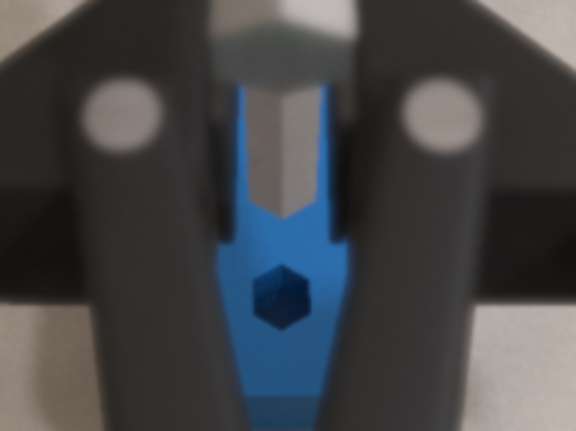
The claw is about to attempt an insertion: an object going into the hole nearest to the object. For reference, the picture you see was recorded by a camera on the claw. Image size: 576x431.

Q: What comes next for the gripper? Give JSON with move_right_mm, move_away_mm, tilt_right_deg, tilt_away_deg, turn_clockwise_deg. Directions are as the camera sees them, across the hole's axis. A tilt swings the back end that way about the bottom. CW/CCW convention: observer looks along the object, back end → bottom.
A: {"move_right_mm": -0.1, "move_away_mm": -0.1, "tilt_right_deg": 0, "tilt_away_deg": 0, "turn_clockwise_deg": 0}
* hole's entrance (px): (281, 296)
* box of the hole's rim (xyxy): [251, 265, 310, 329]
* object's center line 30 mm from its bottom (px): (282, 41)
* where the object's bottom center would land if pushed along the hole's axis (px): (282, 296)
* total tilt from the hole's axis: 0°
